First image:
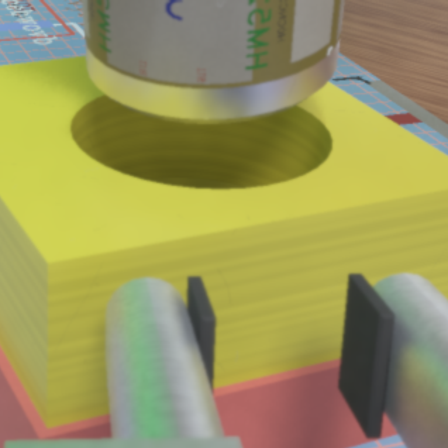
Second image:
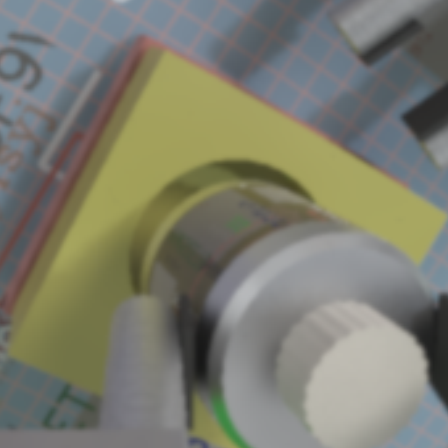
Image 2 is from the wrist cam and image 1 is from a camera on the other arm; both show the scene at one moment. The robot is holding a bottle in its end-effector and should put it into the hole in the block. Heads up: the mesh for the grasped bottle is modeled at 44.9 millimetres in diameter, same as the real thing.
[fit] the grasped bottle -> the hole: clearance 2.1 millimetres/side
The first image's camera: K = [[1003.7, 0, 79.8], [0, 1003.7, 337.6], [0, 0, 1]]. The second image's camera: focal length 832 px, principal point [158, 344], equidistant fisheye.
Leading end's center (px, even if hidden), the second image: [235, 276]
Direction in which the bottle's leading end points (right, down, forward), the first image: [0.07, 0.75, 0.66]
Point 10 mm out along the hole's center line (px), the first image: [205, 78]
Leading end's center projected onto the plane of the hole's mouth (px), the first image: [204, 127]
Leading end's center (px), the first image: [210, 67]

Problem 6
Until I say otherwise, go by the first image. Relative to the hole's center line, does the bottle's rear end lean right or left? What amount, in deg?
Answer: Left, 4 degrees
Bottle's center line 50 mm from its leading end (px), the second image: [335, 362]

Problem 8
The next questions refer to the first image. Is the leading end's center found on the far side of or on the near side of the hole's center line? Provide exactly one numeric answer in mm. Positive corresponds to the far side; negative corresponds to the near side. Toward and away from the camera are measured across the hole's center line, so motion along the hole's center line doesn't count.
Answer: 1.3
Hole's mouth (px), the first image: [200, 130]

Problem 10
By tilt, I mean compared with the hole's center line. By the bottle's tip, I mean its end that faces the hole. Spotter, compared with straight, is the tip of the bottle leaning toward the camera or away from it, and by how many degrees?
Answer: Away from the camera, 7°
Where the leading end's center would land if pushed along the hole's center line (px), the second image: [225, 261]
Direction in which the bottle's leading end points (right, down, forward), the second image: [-0.26, -0.36, 0.90]
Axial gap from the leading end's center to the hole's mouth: 11.8 mm
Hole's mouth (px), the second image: [232, 261]
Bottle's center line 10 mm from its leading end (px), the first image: [211, 14]

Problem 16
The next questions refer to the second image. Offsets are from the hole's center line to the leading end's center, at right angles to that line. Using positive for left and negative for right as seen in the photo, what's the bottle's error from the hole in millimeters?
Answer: +1.5 mm

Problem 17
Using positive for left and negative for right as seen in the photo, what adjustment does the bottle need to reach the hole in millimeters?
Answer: -1.5 mm
